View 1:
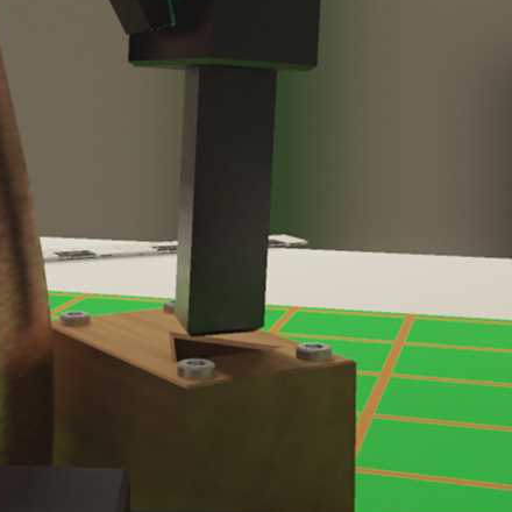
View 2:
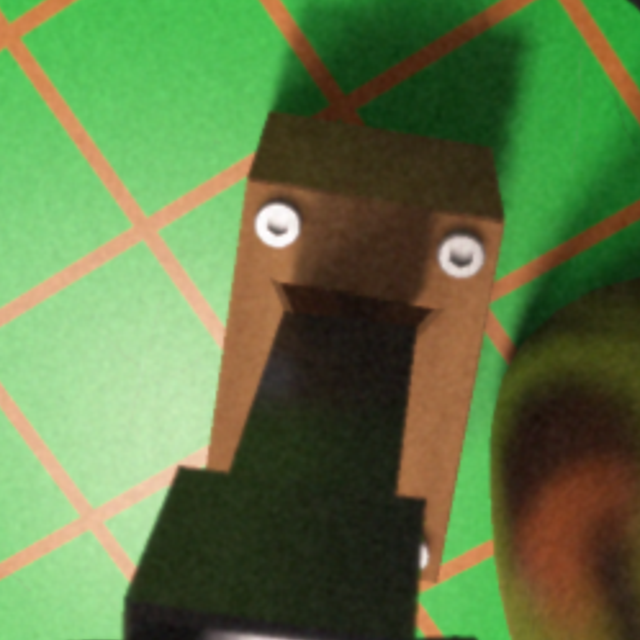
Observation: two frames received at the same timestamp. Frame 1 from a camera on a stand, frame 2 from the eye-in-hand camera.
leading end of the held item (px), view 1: (208, 330)
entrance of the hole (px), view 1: (208, 346)
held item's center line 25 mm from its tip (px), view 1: (214, 203)
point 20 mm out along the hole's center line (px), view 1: (208, 246)
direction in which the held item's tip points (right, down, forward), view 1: [-0.04, 1.00, 0.06]
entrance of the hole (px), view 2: (349, 339)
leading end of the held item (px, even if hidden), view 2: (348, 350)
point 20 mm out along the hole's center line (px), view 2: (343, 411)
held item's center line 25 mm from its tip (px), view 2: (327, 447)
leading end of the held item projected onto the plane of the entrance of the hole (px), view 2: (349, 339)
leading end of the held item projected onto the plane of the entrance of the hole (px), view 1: (208, 346)
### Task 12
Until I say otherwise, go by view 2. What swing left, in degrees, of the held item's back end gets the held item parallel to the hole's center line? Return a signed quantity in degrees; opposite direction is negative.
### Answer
-4
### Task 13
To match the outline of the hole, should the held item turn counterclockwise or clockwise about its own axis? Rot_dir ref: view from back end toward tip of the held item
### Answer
clockwise
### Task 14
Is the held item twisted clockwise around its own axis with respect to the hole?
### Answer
no
